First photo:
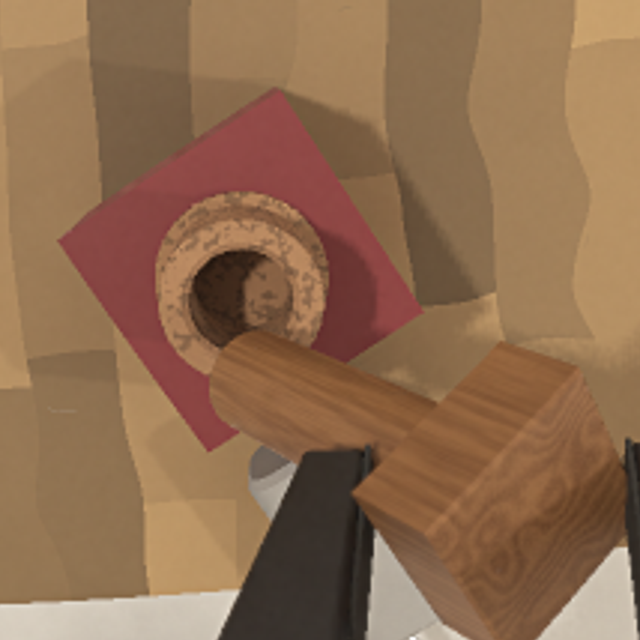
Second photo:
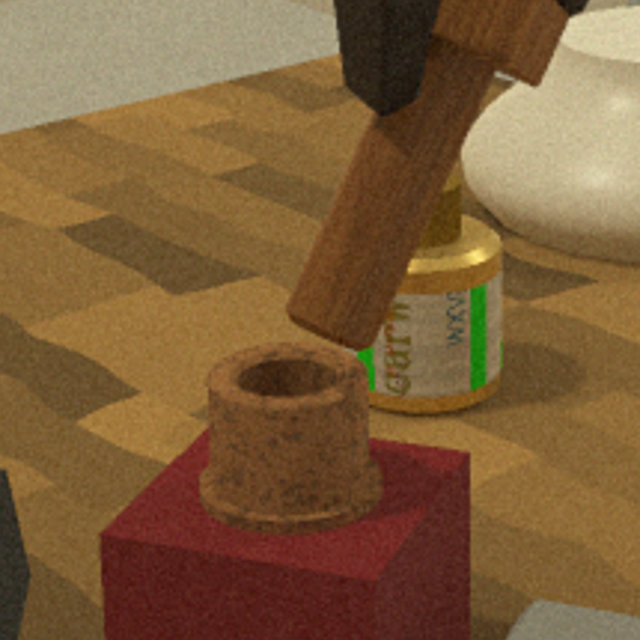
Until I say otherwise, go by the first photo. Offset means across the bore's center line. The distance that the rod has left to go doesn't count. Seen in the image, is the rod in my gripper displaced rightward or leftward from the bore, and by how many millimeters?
Rightward, 0.8 mm

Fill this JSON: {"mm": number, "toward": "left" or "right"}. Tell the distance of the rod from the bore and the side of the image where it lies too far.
{"mm": 0.8, "toward": "right"}

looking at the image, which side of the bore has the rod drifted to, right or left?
right

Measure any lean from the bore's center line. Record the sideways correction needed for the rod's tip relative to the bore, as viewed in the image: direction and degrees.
Right, 30°

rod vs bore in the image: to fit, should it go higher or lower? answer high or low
high

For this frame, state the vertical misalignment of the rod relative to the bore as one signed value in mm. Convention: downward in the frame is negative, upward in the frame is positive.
-9.2 mm

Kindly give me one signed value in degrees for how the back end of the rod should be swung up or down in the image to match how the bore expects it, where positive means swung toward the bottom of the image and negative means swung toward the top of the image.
-2°

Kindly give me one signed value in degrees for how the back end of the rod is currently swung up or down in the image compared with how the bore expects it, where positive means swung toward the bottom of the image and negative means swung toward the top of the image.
+2°
